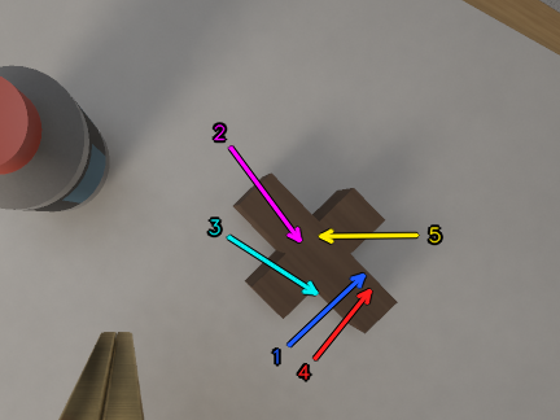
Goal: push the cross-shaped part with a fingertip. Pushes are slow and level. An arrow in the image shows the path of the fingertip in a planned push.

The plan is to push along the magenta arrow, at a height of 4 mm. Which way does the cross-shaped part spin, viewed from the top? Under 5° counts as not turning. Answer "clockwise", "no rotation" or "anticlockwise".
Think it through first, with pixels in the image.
The push goes from [230, 147] to [299, 240].
In the image, it goes mostly down.
The center of mass is at [311, 252]. Projected to the push's height, it's at [307, 251].
The push's line passes through the center of mass.
Pushing down, through the center of mass, slides it with almost no turn.
Answer: no rotation
